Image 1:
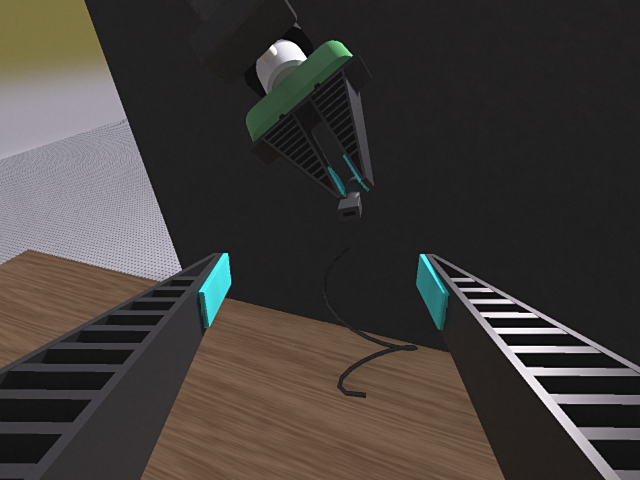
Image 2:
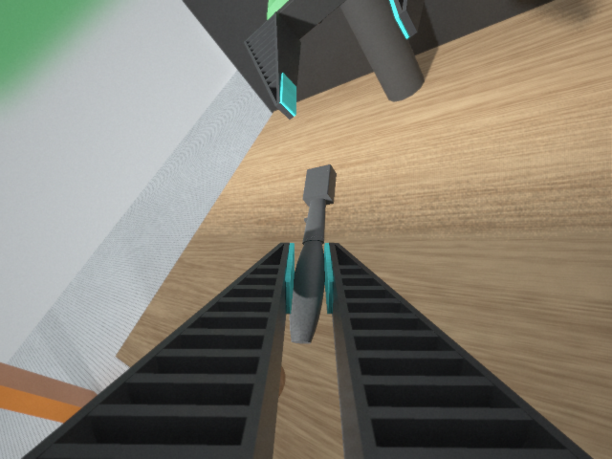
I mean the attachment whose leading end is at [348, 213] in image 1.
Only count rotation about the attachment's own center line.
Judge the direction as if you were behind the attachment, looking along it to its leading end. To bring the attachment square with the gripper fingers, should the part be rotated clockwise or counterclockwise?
clockwise
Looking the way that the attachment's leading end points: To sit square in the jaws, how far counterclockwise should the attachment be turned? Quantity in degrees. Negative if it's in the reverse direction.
-26
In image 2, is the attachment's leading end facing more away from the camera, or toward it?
away
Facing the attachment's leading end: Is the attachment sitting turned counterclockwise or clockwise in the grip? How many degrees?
clockwise, 26 deg
